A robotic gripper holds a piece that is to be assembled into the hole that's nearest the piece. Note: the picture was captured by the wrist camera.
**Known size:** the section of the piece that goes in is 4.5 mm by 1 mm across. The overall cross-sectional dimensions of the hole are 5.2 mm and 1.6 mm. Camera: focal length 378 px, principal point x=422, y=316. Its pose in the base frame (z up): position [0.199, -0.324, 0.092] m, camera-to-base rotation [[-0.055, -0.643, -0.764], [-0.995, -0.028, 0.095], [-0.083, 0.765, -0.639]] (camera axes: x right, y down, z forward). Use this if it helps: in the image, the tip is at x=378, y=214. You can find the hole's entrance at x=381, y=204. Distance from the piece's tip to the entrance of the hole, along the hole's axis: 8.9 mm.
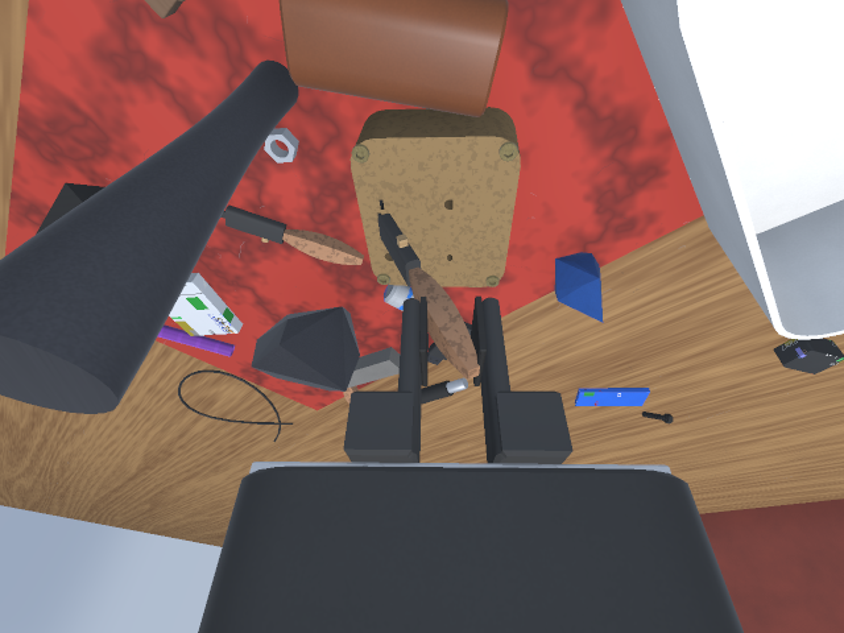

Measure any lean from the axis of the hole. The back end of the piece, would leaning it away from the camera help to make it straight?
Yes

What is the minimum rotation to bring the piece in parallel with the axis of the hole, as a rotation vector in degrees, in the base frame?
[-28, 0, 0]

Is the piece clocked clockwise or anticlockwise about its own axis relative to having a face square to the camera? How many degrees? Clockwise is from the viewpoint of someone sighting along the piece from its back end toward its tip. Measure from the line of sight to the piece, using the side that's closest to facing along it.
Can't tell exactly from this view: somewhere between 32° clockwise and 4° anticlockwise. I'd look again from closer, or from another side.

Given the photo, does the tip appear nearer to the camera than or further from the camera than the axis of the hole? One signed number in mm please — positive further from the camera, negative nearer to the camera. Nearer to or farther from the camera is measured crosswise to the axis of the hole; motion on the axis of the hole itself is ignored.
-1.0

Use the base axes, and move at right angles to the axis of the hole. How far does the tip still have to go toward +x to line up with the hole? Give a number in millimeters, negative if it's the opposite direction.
-1.1

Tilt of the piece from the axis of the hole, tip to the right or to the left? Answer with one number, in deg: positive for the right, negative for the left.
-26

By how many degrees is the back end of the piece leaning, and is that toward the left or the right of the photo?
26°, toward the right.

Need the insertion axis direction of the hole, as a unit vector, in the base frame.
[0.00, 0.00, -1.00]

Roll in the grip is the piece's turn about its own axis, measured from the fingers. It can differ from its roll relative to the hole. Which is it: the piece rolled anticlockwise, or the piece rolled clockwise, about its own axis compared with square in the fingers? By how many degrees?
Unclear from this view: probably between 14° clockwise and 22° anticlockwise. I'd look again from closer, or from another side.

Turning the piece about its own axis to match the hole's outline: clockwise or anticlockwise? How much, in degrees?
Unclear from this view: somewhere between 26° clockwise and 10° anticlockwise. A closer look or another angle would help.

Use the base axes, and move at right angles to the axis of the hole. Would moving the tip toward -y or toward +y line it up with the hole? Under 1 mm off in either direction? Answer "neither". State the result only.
neither

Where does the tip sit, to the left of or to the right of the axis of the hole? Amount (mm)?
left, 0.5 mm

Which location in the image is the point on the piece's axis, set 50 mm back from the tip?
x=424, y=291

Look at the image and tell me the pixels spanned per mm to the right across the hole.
2.3

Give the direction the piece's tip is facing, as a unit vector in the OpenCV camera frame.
[-0.39, -0.69, 0.61]

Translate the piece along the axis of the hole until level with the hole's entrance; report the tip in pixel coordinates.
x=381, y=202

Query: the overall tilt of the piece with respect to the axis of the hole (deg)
28°
